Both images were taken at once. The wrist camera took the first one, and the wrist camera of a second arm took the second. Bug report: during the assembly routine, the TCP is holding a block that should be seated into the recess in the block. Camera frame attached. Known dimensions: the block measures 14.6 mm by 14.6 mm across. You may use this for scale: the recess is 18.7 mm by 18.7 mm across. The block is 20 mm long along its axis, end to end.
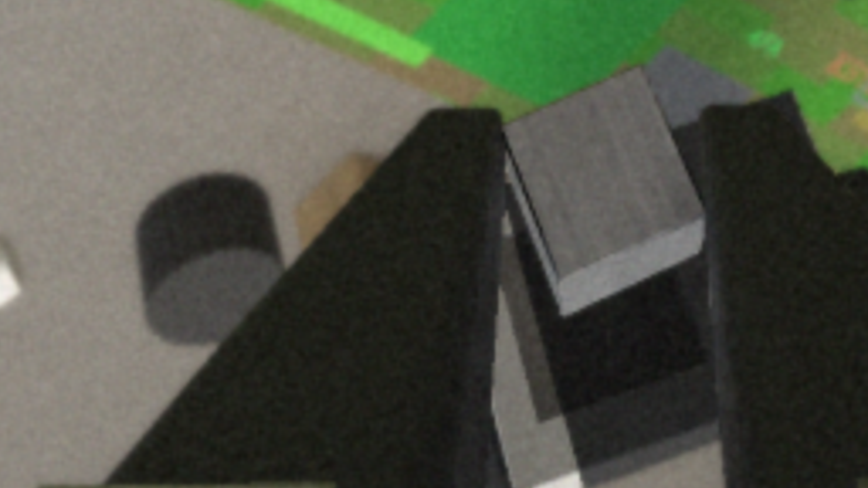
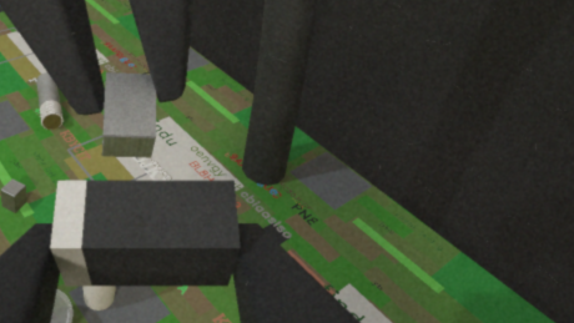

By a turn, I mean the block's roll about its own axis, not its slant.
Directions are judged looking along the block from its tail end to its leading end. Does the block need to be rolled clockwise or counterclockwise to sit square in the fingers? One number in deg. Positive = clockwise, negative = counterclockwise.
22.8

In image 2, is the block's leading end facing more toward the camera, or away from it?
Toward
